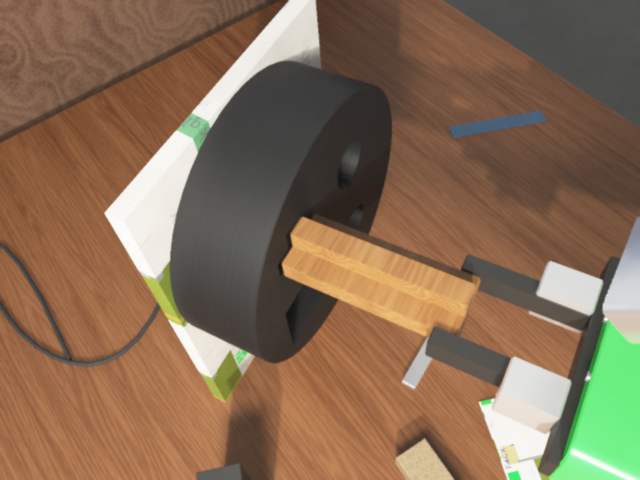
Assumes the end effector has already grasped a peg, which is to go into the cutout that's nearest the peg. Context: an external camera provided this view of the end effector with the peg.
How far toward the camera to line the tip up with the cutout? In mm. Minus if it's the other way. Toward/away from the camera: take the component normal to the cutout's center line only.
0.5
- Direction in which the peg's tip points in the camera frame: [-0.88, -0.35, 0.31]
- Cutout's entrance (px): [296, 245]
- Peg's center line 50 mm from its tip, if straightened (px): [375, 275]
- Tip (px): [298, 243]
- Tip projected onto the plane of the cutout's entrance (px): [297, 243]

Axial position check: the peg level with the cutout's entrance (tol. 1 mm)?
Yes

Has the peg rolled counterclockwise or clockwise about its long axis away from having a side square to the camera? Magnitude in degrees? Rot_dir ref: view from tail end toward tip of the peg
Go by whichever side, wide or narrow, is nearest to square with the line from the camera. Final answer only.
Clockwise, 28 deg
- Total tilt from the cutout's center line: 0 deg
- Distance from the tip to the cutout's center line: 1.5 mm
